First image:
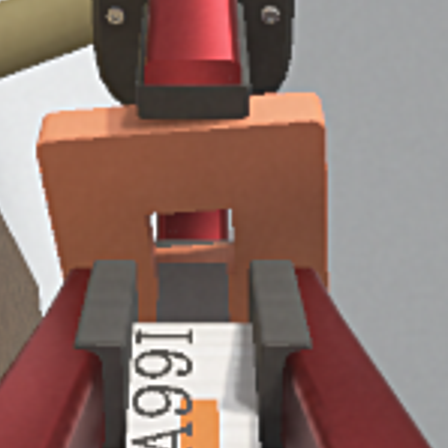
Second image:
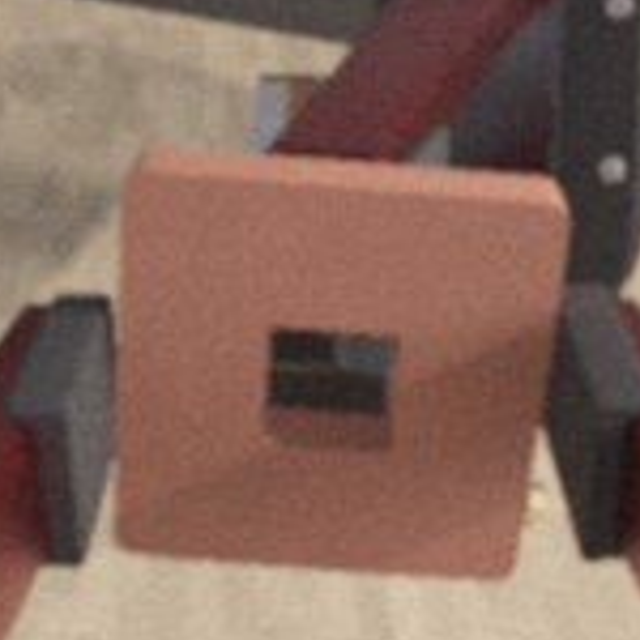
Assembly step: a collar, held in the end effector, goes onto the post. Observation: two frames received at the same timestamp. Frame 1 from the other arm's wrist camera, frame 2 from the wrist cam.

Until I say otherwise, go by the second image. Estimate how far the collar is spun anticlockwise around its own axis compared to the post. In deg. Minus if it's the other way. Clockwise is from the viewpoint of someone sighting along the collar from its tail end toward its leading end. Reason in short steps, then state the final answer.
Across its leading end, its midline runs from (127, 339) to (533, 371)
Matched to the post, that would run from (128, 355) to (535, 354)
So it's rolled about 5° clockwise
Answer: -5
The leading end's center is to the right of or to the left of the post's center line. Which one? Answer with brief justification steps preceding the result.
Leading end at (331, 356), post at (303, 335)
Gap along the axis ≈ 5.6 mm
Pushed straight on, it lands at (331, 336)
Its miss has a component of 27.9 px to the right
Scale that way ≈ 8.34 px/mm
Offset = 27.9 / 8.34 = 3.3 mm
Answer: right
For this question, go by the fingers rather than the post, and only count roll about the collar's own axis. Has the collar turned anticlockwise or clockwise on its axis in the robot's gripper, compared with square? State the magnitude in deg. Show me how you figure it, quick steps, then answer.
Across its leading end, its midline runs from (127, 339) to (533, 371)
Square in the fingers, that would run from (128, 355) to (535, 354)
So it's rolled about 5° clockwise
Answer: clockwise, 5°
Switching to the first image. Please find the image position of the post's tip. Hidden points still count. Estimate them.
(192, 280)
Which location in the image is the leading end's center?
(191, 245)
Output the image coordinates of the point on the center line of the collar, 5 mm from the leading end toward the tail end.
(191, 228)
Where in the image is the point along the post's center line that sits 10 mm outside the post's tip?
(192, 244)
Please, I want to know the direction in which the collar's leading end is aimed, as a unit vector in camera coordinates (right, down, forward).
[0.00, 0.57, -0.82]
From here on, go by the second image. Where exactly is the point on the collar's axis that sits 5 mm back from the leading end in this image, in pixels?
(330, 374)
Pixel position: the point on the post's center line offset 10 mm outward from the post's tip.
(302, 371)
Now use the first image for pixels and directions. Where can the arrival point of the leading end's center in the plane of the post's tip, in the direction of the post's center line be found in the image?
(191, 266)
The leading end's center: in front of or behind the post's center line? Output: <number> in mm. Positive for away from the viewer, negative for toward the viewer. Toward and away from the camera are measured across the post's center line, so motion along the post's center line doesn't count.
-3.3
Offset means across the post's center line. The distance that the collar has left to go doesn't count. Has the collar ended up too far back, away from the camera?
No
